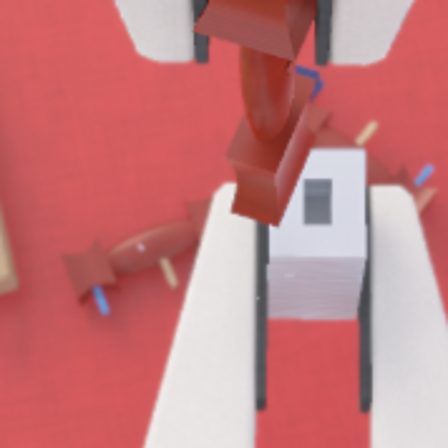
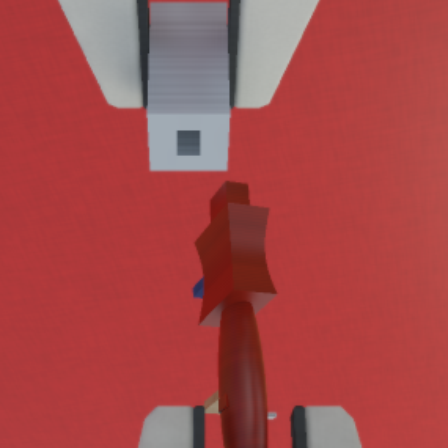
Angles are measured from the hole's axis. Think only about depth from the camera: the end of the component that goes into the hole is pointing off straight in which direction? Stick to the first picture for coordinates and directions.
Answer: Toward the camera
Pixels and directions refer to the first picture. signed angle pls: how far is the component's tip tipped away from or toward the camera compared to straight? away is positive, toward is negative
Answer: -5°
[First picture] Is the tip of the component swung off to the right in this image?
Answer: Yes.
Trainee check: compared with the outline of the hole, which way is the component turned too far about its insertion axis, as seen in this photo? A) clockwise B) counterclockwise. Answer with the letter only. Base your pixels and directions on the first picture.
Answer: A
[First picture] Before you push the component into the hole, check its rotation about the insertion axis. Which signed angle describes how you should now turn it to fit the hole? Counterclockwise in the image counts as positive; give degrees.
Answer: +20°
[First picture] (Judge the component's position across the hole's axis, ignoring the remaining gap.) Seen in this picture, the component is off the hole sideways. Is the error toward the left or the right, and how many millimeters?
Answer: Toward the left, 6 mm
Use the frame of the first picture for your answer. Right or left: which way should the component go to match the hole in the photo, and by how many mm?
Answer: Right, 6 mm
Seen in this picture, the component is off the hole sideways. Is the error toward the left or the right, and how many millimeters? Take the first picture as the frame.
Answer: Toward the left, 6 mm
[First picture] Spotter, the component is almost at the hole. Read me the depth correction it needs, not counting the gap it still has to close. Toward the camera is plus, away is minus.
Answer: -6 mm
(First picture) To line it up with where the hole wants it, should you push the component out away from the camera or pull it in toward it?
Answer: Push out
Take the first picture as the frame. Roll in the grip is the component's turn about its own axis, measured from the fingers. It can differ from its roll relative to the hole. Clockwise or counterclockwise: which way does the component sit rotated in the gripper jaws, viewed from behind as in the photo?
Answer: Clockwise
